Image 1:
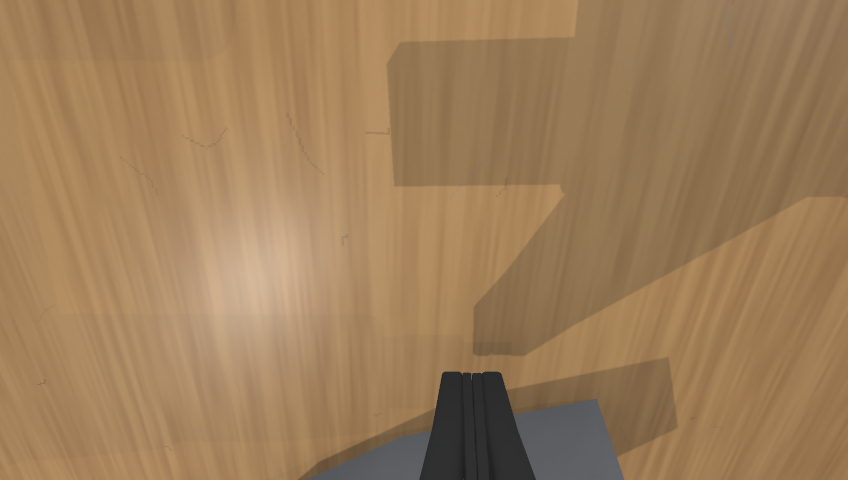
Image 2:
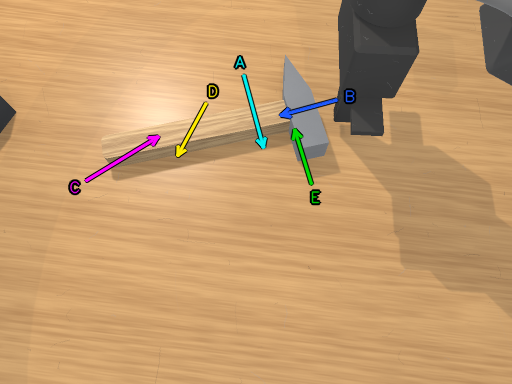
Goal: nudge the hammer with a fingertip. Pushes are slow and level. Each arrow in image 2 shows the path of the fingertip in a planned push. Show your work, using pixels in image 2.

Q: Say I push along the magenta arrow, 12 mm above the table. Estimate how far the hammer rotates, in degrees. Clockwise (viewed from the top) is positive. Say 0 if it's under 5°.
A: Center of mass: (290, 116)
Path: (86, 180) to (157, 137)
Looking along the push, its line passes 58 mm left of the center of mass.
Pushing on the left turns it clockwise.
Answer: 10
